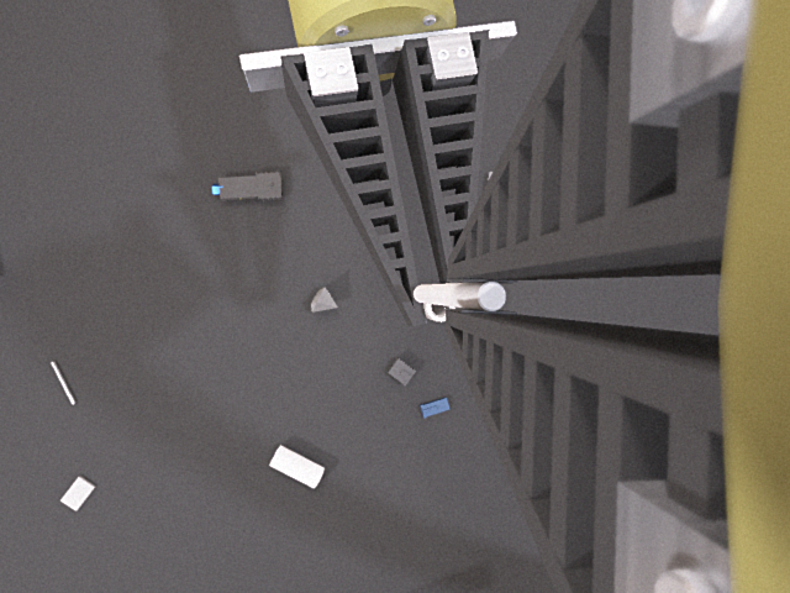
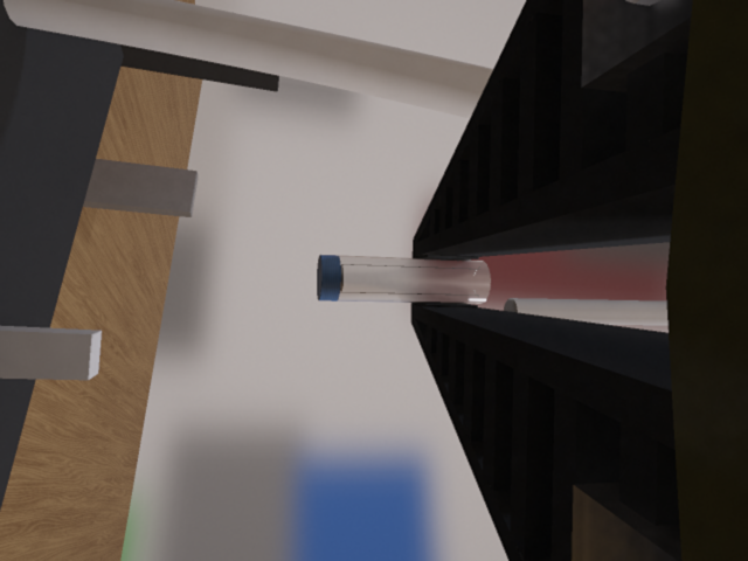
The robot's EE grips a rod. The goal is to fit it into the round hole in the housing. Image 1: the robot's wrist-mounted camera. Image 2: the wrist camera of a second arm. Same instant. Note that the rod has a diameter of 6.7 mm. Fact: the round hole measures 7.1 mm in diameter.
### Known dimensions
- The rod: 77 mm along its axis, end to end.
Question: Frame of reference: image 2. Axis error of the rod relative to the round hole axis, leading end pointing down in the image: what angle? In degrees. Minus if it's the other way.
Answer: 0.0
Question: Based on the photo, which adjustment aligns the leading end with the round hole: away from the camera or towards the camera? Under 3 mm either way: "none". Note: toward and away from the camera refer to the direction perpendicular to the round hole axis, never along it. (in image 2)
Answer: away
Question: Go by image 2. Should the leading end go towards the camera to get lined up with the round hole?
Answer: no
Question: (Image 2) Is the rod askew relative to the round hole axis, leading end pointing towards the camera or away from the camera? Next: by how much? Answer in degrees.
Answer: 0.0°
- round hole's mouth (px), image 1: [440, 306]
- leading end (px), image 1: [422, 293]
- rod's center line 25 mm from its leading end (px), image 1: [438, 294]
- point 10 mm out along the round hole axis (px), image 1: [447, 307]
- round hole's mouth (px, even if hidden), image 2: [480, 282]
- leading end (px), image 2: [509, 311]
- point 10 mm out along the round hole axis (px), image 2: [514, 283]
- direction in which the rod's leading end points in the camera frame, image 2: [-0.97, -0.03, -0.23]
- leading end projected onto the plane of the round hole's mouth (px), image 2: [491, 311]
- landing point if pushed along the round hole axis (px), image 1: [419, 293]
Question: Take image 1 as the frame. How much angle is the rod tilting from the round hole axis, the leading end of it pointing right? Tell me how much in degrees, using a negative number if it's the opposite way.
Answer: 0.0
